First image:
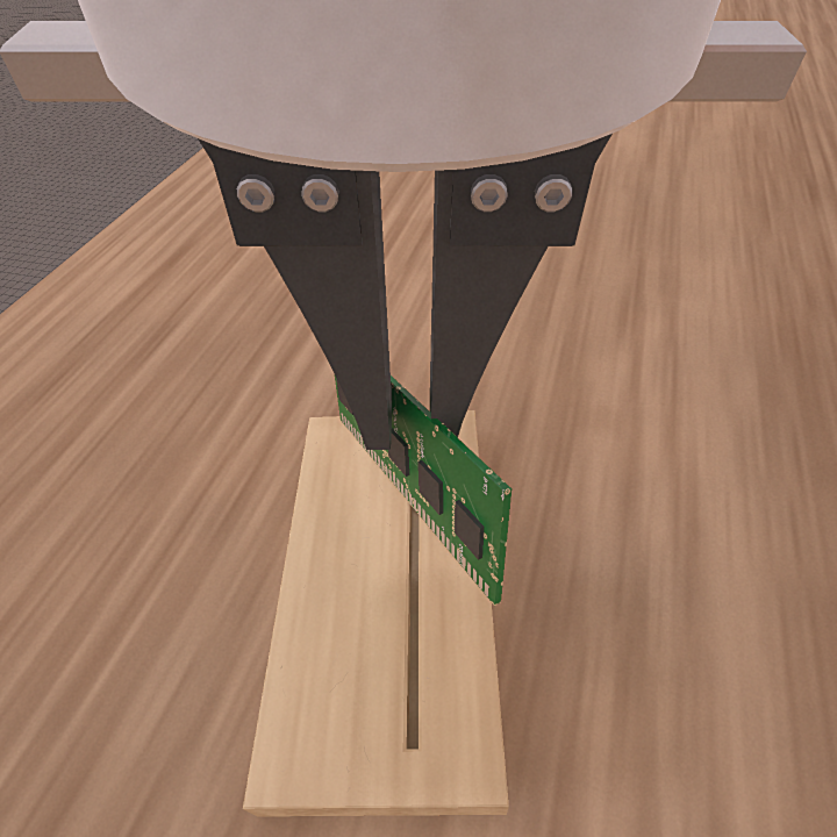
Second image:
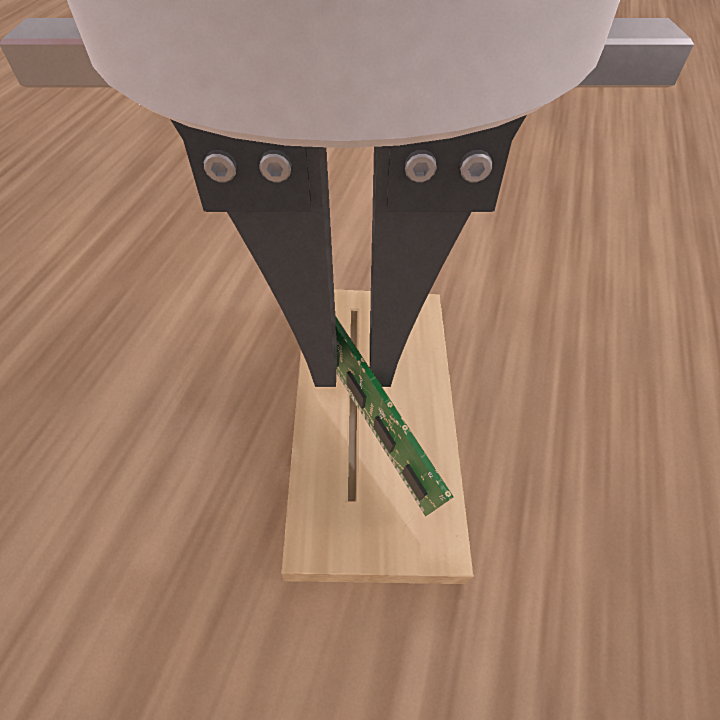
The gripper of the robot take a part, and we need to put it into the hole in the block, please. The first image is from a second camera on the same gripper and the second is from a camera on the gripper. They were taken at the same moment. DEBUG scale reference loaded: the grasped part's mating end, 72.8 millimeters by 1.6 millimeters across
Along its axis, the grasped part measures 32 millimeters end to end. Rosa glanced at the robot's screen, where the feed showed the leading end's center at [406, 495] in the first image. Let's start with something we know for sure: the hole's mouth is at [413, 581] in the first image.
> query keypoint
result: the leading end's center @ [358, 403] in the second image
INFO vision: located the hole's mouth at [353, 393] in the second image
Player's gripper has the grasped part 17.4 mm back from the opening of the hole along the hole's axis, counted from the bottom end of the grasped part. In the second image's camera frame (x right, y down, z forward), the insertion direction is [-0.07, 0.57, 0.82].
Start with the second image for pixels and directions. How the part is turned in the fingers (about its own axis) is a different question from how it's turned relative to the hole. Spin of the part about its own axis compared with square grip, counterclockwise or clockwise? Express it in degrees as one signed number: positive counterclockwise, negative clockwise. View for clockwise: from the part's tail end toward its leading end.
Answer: +31

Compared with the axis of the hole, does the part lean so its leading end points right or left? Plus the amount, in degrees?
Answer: right, 1°

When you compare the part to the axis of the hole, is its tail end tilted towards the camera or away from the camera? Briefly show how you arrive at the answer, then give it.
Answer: If it were straight, the part would be seen about 30° from end-on
It's seen about 18° from end-on
Its tail end leans 30 - 18 = 12° towards the camera, so its leading end points away from the camera
Answer: towards

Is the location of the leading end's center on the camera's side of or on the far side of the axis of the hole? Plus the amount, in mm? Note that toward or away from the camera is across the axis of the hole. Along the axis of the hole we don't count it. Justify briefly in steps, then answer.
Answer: The second image: leading end at [358, 403], hole at [353, 393]
The first image: leading end at [406, 495], hole at [413, 581]
Let g be the gap along the axis, d the offset away from the second image's camera, and s the offset to the right in the second image
s ≈ 1.9 mm
In the second image it looks -2.9 mm out along the axis: 0.52 g + 0.86 d - 0.01 s = -2.9
In the first image it looks 20.1 mm out along the axis: 0.44 g - 0.87 d + 0.23 s = 20.1
Solving: g = 17.3 mm, d = -13.8 mm
Answer: camera's side, 13.8 mm

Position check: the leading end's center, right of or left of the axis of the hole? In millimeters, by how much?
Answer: right, 1.9 mm

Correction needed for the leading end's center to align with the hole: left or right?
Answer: left

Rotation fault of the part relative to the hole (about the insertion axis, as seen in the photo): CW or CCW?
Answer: CCW

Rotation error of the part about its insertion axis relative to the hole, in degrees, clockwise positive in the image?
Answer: -32
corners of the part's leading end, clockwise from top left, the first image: [342, 423], [347, 421], [496, 597], [490, 601]
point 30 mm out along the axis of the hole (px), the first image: [402, 517]
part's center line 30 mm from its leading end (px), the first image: [400, 394]
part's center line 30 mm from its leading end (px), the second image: [361, 363]
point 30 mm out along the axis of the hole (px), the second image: [359, 339]
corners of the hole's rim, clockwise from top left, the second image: [351, 310], [357, 311], [356, 498], [347, 498]
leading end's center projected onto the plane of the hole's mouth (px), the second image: [354, 430]
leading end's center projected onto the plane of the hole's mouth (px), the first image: [412, 532]
